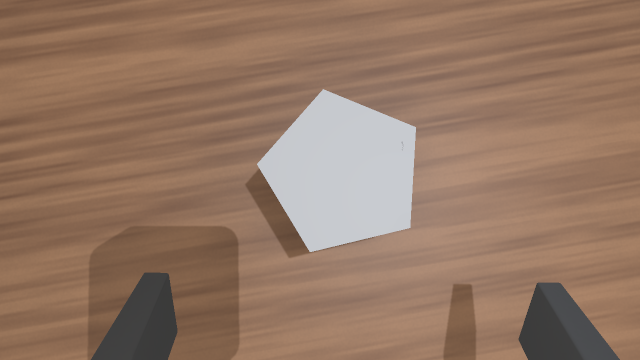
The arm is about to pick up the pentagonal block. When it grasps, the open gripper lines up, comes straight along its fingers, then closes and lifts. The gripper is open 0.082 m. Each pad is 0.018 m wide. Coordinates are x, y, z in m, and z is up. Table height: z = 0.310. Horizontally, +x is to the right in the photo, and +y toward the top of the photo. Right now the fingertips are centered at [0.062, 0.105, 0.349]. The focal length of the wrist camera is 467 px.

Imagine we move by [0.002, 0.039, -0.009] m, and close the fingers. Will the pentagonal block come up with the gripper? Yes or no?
Yes

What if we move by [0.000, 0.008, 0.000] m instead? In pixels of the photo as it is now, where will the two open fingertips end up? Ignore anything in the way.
[174, 269] and [525, 278]
